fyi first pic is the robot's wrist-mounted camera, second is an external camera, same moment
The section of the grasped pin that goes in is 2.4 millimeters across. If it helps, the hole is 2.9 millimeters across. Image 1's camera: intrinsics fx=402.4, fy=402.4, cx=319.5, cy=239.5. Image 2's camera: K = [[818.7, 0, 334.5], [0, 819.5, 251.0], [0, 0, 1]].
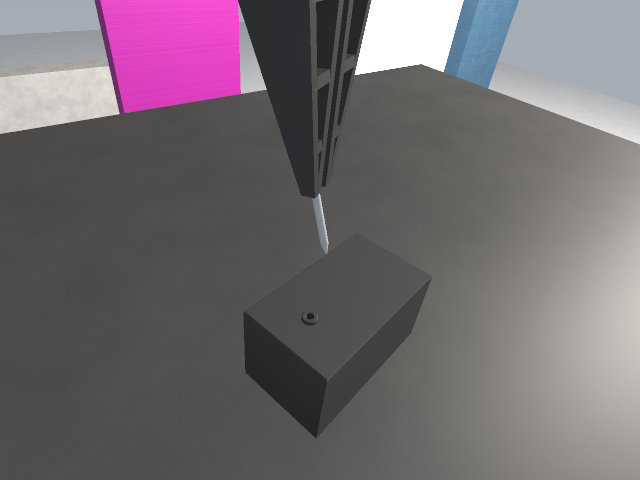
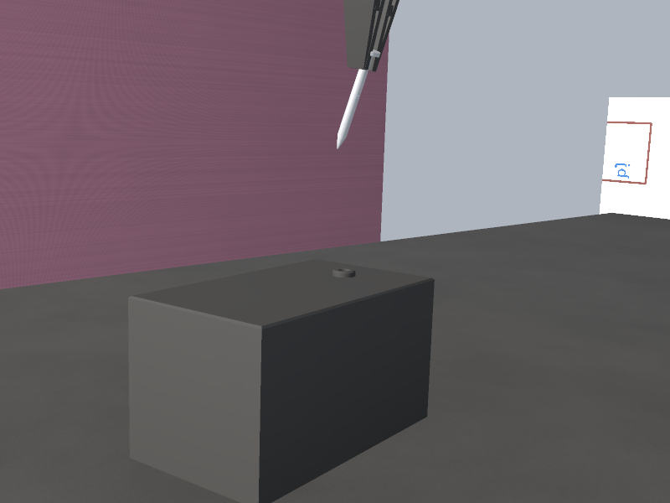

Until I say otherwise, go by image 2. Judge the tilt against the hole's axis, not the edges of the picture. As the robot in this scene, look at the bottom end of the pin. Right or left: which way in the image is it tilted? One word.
left
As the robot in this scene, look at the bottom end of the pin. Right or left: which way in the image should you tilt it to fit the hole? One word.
right
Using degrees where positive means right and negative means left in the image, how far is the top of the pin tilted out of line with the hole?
16°
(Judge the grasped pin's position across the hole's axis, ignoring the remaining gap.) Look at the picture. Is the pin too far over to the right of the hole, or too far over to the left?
left
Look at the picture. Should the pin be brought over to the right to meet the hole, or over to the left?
right
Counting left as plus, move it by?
-2.8 mm
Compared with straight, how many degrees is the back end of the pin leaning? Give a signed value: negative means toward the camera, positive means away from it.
-13°
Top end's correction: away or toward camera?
away
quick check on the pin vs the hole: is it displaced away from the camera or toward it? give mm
away from the camera, 1.8 mm
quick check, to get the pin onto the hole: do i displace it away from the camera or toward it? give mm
toward the camera, 1.8 mm
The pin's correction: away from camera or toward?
Toward the camera.
